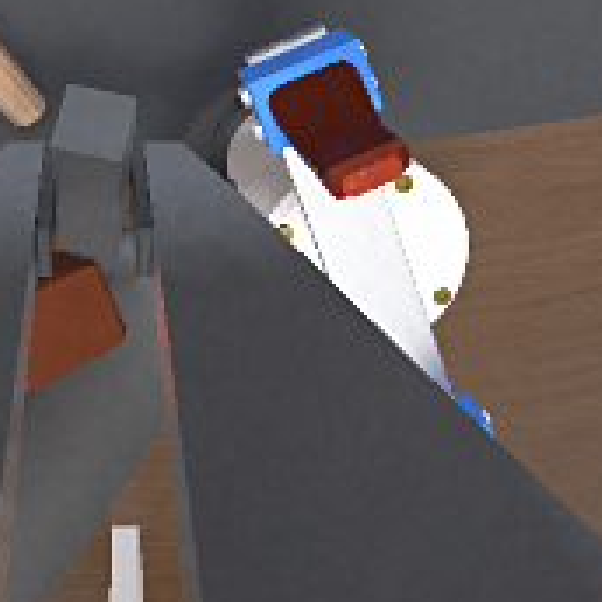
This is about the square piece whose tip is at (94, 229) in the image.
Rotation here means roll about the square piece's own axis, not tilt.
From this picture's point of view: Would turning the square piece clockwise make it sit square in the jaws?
no

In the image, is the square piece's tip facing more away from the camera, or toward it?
away
